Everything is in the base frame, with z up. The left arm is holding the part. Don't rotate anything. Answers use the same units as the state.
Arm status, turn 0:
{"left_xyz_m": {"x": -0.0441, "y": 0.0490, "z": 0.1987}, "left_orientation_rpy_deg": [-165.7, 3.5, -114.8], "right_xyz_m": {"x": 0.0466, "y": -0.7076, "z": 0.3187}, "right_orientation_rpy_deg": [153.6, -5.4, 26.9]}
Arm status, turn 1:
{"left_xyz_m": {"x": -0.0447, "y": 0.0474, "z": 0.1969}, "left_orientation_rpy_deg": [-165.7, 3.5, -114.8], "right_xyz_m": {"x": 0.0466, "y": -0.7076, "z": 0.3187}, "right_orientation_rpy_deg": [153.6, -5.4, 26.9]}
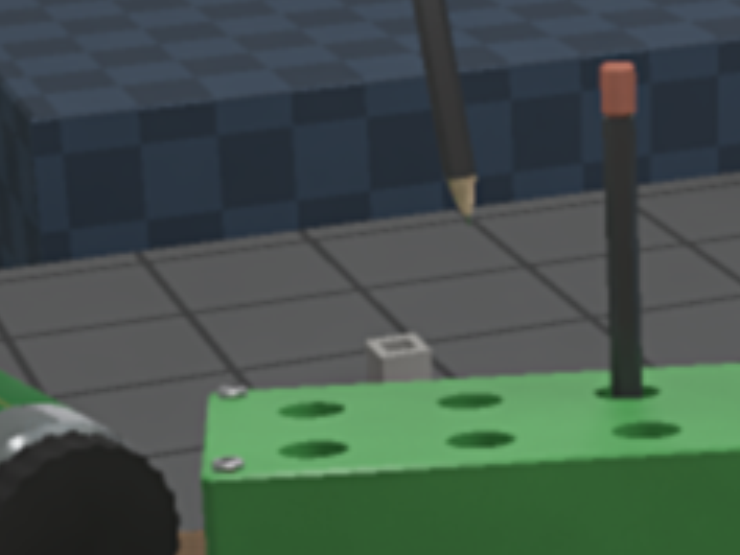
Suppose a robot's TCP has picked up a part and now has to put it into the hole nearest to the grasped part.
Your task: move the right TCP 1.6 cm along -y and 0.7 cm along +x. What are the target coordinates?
{"x": 0.0536, "y": -0.7236, "z": 0.3187}
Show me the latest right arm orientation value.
[153.6, -5.4, 26.9]
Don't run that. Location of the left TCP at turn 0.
{"x": -0.0441, "y": 0.0490, "z": 0.1987}
